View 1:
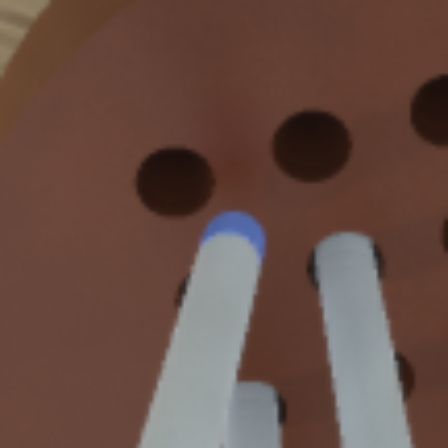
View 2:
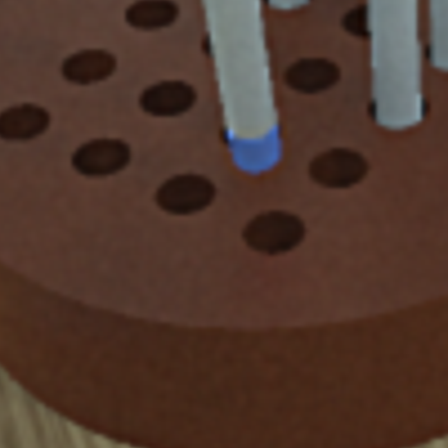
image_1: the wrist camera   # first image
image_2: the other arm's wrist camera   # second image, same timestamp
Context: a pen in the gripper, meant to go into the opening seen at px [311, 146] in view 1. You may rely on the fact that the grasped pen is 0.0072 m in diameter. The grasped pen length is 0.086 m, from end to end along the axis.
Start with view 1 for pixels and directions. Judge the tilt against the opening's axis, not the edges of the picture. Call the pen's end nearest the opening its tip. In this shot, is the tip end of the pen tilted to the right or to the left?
It's tilted to the right.
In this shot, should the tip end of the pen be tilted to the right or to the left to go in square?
It should be tilted to the left.
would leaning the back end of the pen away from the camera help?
yes
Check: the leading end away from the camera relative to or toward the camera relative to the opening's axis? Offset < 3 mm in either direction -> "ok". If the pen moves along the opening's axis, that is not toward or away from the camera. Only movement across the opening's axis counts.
Away
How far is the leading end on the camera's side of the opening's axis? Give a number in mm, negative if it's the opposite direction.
-7
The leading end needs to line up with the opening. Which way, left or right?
Right
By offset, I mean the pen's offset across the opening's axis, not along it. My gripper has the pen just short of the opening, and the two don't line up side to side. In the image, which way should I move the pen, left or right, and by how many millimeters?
Right, 10 mm
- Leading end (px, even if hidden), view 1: (234, 238)
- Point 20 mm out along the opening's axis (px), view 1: (324, 220)
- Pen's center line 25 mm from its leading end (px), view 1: (213, 317)
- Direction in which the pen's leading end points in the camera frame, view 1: [0.12, -0.46, 0.88]
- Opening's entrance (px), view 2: (185, 193)
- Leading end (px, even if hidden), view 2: (257, 157)
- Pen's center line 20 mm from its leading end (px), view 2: (242, 68)
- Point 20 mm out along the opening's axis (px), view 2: (170, 93)
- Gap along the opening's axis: 9 mm
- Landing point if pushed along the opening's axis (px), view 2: (262, 200)
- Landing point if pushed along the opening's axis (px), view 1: (232, 205)
